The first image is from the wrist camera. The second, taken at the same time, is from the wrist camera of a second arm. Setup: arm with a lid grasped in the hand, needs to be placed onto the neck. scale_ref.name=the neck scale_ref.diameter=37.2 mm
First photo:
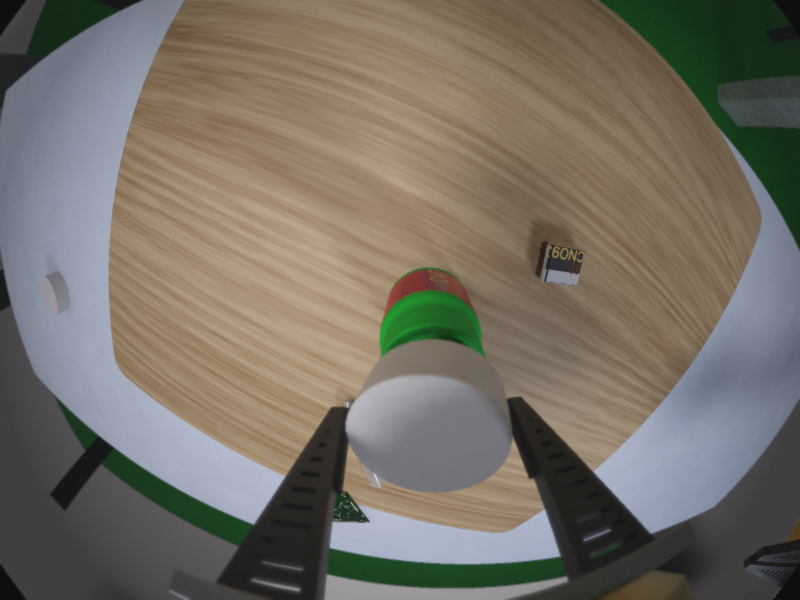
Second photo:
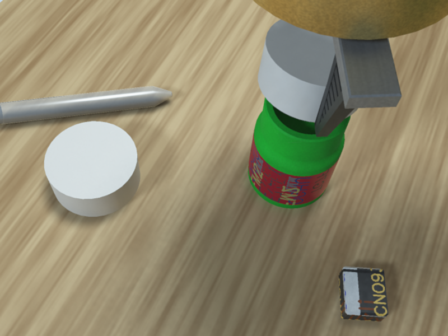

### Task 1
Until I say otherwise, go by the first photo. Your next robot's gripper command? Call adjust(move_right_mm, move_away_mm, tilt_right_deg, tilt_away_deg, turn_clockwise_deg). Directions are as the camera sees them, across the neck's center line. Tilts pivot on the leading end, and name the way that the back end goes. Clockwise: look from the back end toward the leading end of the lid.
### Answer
adjust(0.3, -1.4, 7, 5, 0)
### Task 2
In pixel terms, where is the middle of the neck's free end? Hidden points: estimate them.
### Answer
(433, 373)
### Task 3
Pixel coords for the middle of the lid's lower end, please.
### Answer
(434, 402)
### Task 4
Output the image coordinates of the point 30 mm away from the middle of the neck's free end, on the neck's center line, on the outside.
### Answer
(437, 439)
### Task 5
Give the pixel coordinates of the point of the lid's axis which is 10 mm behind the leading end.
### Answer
(430, 423)
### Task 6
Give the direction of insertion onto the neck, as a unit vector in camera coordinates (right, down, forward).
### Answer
[0.05, -0.38, 0.93]
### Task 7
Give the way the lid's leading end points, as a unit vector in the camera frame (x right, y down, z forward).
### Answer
[0.19, -0.31, 0.93]
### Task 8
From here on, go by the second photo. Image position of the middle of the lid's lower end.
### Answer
(310, 84)
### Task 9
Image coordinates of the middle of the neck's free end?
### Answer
(308, 104)
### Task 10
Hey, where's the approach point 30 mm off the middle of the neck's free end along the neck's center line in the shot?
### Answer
(322, 56)
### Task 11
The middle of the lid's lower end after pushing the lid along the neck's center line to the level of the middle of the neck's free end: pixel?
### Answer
(304, 104)
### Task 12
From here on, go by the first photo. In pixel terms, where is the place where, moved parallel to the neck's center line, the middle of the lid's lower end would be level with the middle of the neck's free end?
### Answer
(432, 376)
